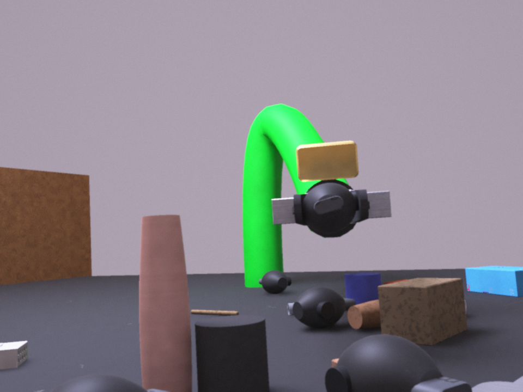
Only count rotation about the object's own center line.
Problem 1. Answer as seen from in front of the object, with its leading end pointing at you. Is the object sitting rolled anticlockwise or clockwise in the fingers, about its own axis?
Anticlockwise

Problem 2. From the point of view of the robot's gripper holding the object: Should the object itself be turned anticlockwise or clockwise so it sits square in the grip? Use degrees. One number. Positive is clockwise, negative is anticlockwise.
-13

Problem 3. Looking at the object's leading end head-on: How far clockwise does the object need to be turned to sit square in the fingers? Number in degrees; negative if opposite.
+13

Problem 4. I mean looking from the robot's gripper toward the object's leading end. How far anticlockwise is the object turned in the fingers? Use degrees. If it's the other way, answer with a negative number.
-13
